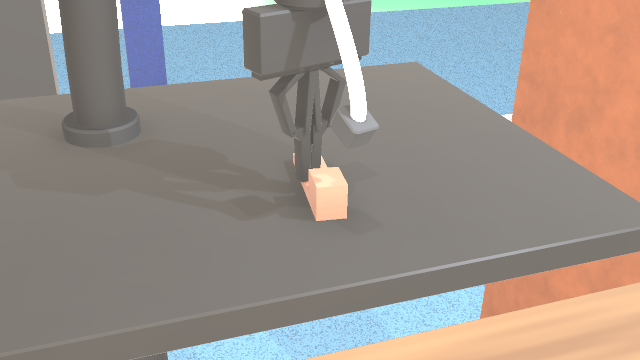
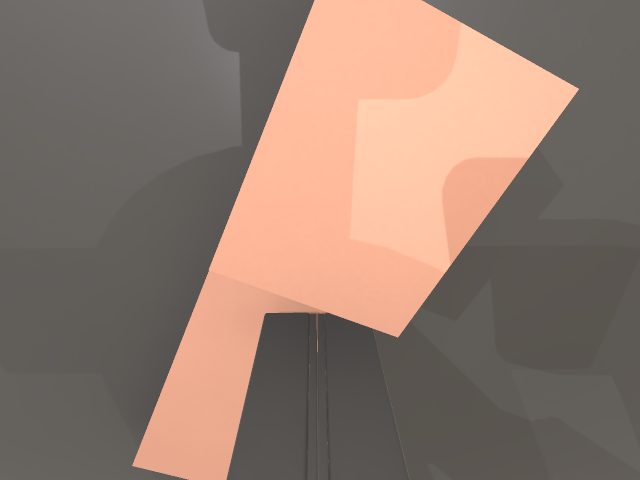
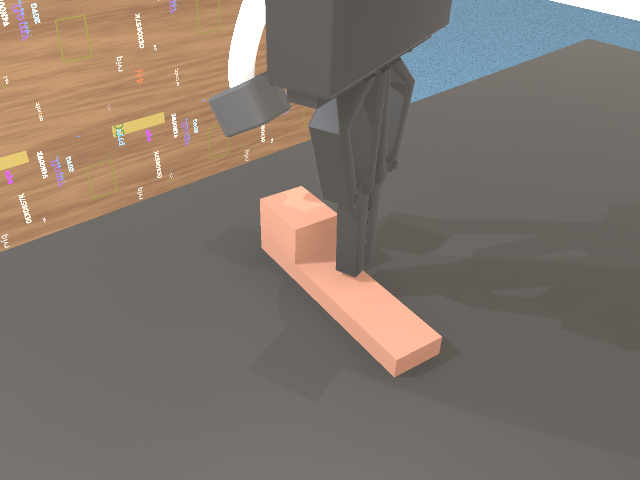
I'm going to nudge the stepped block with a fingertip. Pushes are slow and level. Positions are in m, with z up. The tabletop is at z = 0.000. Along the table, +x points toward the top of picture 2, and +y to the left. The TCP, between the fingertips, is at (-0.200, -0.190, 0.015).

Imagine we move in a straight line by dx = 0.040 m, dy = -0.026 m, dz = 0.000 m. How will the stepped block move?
It slides, and turns counterclockwise by about 20° (seen from above).

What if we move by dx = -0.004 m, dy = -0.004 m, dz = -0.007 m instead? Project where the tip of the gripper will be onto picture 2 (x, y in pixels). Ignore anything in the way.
(335, 327)

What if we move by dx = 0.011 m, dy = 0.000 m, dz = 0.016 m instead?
(317, 356)

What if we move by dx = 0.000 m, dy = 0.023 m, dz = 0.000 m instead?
(211, 337)

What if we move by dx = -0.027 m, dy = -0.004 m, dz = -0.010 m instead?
(333, 384)

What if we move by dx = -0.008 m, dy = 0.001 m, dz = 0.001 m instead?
(313, 365)
